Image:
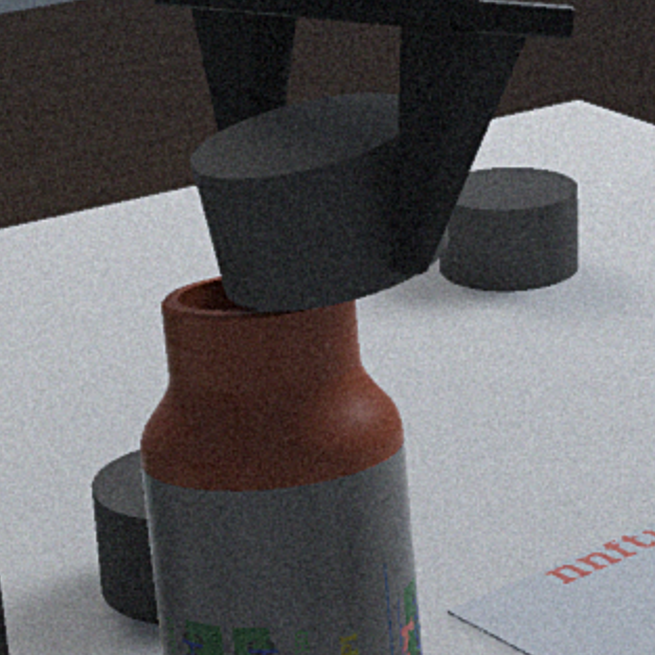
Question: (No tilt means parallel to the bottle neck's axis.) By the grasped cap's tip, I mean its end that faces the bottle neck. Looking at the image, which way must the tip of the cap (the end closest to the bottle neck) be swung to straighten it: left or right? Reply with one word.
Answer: left
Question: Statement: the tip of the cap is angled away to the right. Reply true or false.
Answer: true
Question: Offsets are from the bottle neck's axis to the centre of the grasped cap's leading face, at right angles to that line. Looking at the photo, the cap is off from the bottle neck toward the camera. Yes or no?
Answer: Yes
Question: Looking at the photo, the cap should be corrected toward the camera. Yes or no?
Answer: No
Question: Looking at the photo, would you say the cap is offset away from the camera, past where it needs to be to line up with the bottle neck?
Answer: No
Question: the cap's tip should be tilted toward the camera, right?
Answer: yes
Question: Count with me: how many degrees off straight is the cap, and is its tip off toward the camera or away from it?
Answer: 7 degrees, away from the camera.
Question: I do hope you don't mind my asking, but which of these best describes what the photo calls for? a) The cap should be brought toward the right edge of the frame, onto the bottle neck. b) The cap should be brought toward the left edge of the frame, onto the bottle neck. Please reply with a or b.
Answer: b
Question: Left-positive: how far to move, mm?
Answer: 16.4 mm
